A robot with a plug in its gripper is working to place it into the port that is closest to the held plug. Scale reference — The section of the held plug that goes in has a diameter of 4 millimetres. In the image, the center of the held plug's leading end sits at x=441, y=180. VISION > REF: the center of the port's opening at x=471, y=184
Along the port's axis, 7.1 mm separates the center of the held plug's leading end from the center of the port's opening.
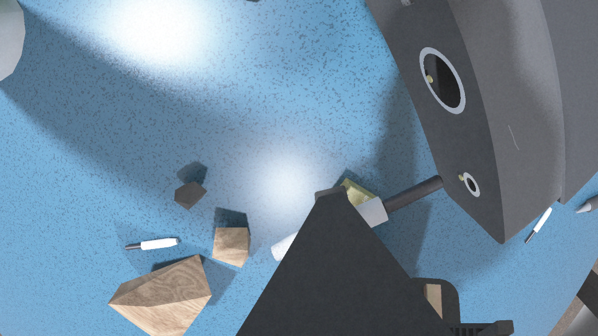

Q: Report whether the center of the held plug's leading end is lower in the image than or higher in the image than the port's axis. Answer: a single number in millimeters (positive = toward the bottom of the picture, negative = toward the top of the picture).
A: -5.5
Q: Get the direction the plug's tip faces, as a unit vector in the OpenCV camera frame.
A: [0.91, -0.41, -0.12]
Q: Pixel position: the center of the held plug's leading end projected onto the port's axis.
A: x=451, y=197
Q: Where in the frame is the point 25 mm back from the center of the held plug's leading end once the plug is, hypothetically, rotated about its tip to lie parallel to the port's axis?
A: x=362, y=225
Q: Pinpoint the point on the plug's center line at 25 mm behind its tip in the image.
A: x=359, y=218
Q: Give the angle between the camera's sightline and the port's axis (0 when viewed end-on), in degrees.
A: 68 deg
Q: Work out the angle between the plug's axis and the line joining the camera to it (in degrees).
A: 72 deg
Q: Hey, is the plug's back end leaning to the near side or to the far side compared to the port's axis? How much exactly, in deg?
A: near side, 1 deg
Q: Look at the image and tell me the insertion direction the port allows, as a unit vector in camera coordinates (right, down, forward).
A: [0.87, -0.48, -0.11]
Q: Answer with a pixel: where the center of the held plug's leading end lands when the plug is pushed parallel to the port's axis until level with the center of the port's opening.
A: x=461, y=167
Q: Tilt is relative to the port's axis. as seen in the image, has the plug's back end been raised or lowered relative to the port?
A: it's been raised.
